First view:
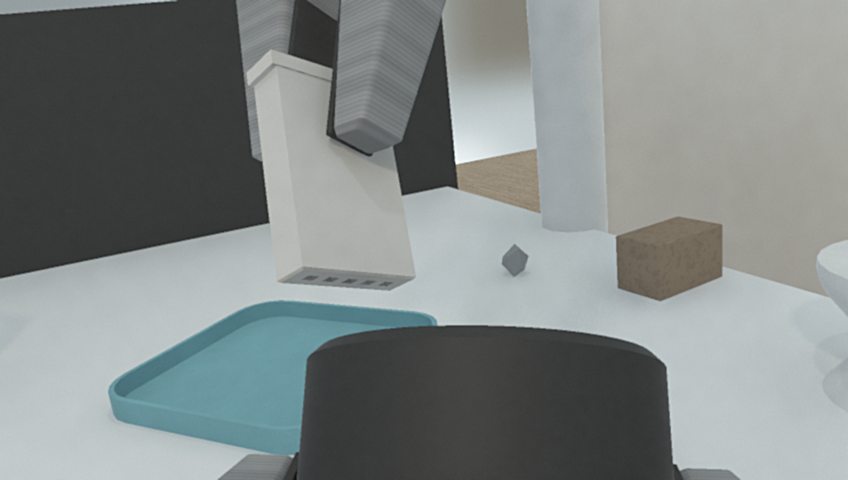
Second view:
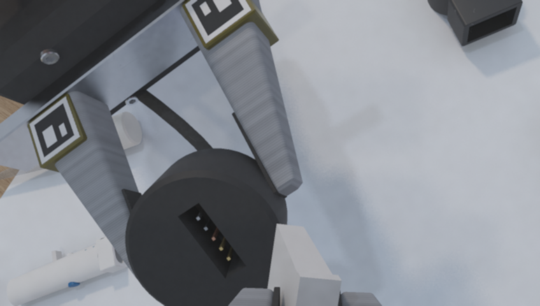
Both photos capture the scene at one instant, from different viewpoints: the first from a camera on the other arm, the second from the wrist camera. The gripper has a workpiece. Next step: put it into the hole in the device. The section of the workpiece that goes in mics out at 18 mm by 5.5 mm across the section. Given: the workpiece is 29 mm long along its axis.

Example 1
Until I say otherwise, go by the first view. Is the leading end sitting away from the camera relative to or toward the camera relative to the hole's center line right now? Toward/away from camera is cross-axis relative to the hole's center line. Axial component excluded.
away
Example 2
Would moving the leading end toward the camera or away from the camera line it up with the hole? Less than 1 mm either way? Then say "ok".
toward
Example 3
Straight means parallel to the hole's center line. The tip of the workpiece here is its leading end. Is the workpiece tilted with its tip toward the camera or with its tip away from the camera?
It's tilted 2° with its tip toward the camera.
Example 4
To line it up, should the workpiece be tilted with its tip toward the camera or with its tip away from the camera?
Tilt it 2° with its tip away from the camera.
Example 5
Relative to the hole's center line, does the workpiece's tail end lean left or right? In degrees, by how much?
left, 12°
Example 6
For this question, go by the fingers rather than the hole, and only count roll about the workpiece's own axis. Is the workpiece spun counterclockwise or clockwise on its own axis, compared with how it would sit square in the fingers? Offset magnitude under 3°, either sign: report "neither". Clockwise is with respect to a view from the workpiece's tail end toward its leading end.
clockwise
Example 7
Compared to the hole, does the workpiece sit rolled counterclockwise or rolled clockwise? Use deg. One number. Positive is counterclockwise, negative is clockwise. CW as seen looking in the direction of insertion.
-43
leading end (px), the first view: (350, 281)
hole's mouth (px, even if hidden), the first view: (454, 356)
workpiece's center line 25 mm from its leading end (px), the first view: (324, 107)
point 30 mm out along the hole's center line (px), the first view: (459, 106)
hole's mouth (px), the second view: (212, 241)
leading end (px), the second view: (283, 267)
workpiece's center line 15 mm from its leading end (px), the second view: (295, 299)
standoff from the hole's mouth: 10.8 mm
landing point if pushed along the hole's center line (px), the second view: (285, 244)
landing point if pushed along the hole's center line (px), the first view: (344, 366)
